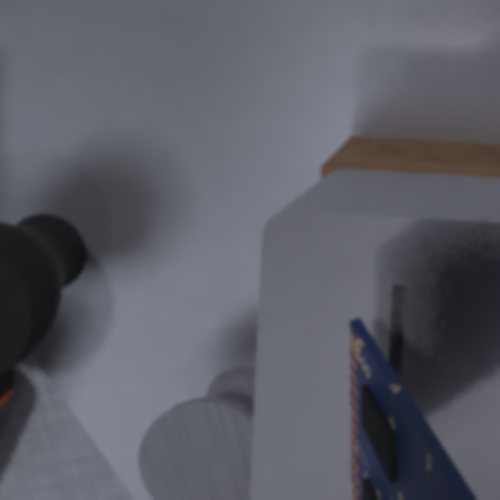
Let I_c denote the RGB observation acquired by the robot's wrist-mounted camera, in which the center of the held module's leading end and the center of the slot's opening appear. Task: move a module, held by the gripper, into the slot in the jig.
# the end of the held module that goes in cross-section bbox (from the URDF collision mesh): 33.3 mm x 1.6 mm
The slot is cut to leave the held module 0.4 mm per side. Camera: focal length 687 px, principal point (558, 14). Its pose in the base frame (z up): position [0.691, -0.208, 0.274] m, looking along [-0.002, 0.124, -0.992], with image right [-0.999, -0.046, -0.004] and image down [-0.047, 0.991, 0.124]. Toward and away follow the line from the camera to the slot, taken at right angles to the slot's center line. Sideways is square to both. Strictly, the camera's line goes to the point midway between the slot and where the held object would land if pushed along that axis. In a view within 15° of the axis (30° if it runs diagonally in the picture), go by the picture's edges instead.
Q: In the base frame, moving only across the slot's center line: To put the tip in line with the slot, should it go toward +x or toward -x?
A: -x

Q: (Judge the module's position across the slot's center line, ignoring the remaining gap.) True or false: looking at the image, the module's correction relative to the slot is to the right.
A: True

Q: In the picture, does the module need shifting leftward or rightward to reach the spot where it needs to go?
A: It needs shifting rightward.

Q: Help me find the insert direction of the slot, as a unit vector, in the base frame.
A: [0.00, 0.10, -0.99]

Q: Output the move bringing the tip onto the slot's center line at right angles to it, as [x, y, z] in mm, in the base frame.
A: [-3.4, 0.2, 0.0]

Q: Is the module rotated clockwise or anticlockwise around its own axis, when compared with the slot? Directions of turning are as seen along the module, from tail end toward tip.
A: Anticlockwise

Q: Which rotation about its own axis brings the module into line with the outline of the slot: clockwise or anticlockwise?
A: Clockwise

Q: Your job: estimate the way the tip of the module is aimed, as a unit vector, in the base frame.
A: [0.53, 0.07, -0.85]

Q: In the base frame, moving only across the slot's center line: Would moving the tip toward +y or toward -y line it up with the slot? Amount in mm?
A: +y, 0.2 mm

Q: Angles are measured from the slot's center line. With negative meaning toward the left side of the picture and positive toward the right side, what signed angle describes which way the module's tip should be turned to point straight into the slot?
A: +29°

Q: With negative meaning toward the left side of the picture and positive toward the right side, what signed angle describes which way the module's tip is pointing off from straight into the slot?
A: -29°
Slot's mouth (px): (394, 382)
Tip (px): (355, 420)
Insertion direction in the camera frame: [0.00, -0.02, 1.00]
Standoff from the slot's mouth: 11.5 mm
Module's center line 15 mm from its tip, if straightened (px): (323, 488)
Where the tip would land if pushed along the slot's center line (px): (375, 380)
